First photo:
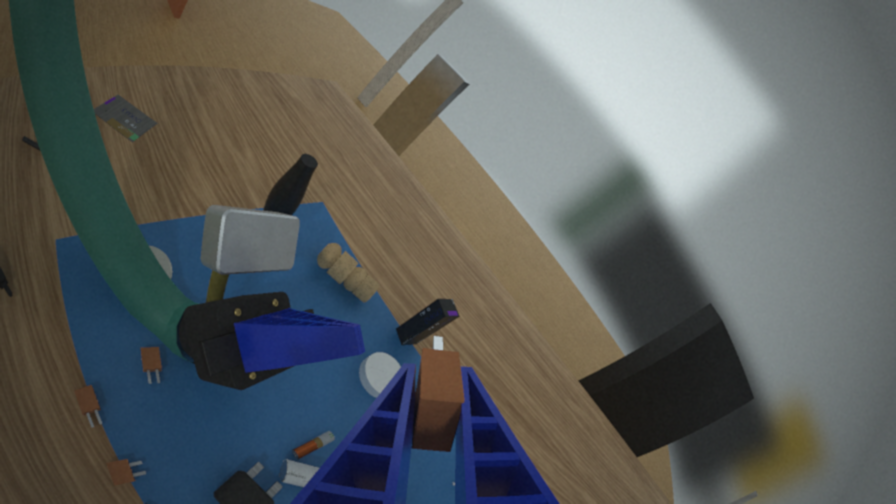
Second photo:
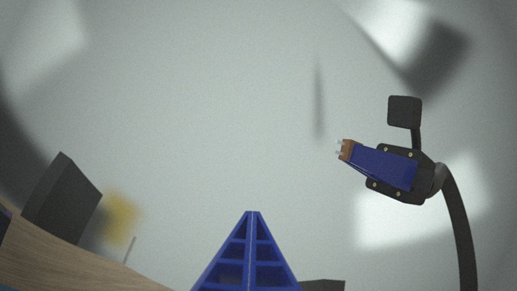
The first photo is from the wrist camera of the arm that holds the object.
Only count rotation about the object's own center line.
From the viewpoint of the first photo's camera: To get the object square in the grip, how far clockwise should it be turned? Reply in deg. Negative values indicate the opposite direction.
-6

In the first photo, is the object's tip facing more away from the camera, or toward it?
Away

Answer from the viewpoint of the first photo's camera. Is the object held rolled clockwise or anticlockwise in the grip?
Clockwise

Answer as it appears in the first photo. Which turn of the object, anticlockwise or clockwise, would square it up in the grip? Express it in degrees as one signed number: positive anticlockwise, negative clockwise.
6
